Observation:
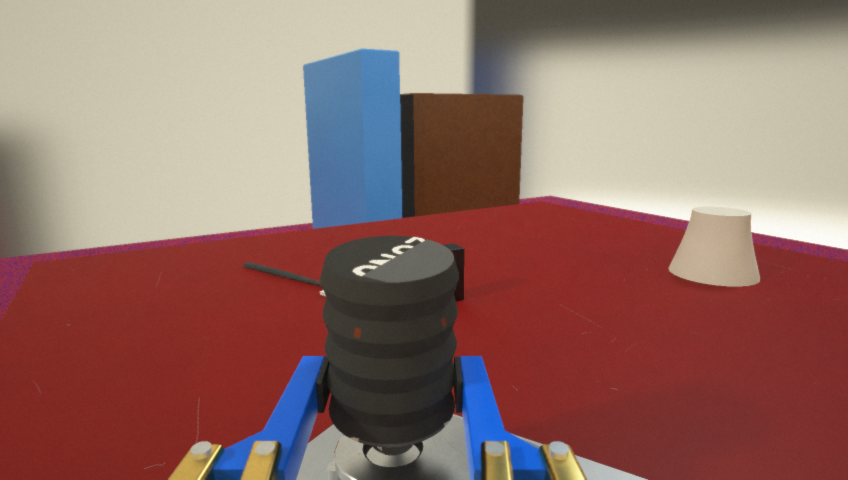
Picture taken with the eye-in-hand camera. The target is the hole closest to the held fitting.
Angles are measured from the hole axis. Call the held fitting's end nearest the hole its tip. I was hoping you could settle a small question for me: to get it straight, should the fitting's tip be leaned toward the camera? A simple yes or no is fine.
Yes
